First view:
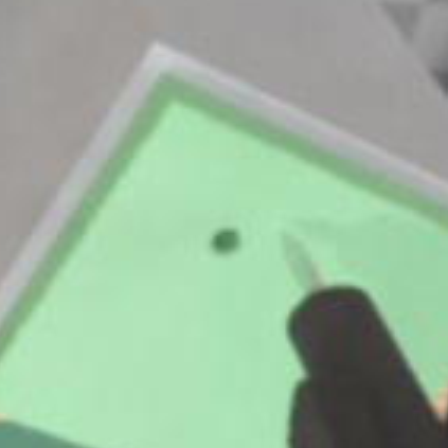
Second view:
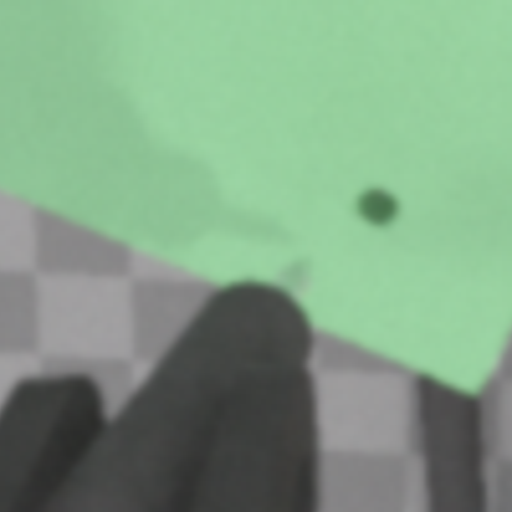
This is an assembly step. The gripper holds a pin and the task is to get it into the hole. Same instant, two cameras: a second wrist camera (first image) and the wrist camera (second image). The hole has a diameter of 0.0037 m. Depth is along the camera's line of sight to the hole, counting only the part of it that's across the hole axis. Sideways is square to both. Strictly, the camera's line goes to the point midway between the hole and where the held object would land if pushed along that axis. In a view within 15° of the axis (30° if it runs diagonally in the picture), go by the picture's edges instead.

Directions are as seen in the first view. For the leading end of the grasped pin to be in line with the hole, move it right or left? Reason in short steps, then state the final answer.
Tip at (283,229), hole at (226,243)
Gap along the axis ≈ 2.8 mm
Pushed straight in, it lands at (278,217)
Its miss has a component of 57.1 px right
Scale that way ≈ 8.07 px/mm
Offset = 57.1 / 8.07 = 7.1 mm
So: left
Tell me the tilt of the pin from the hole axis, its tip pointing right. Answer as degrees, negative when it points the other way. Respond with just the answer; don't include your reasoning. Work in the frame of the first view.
-4
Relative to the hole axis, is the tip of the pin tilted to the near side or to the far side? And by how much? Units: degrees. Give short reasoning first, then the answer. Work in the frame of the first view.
If it were straight, the pin would be seen about 37° from end-on
It's seen about 43° from end-on
Its rear end leans 43 - 37 = 6° to the far side, so its tip points to the near side
So: near side, 6°
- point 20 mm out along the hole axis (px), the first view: (259,341)
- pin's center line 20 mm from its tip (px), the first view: (339,337)
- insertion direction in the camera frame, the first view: [-0.03, -0.61, 0.79]
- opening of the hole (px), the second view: (376,209)
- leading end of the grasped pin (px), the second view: (309,258)
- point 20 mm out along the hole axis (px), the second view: (343,310)
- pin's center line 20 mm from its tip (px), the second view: (244,351)
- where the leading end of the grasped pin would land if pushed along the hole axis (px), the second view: (314,245)
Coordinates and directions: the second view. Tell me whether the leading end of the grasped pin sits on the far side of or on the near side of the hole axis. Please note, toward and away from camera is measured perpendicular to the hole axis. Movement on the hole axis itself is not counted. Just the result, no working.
far side
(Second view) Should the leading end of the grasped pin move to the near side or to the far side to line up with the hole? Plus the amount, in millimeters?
near side, 5.6 mm
